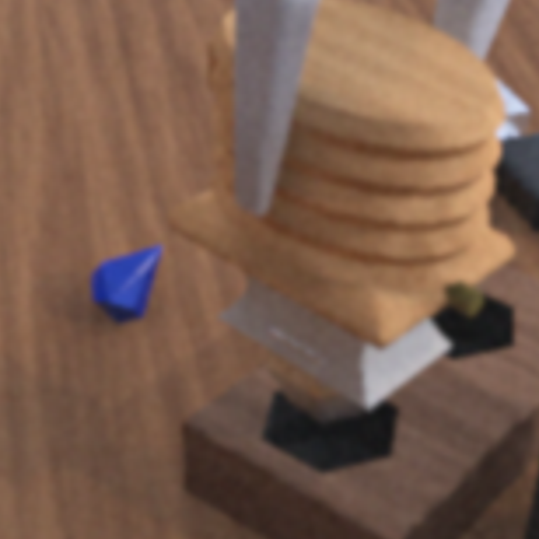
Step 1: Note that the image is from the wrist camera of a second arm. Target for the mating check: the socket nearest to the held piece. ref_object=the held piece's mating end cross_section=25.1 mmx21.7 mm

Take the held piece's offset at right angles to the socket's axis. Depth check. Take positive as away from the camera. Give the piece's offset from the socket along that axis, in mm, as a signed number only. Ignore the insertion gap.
-2

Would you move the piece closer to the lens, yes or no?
No
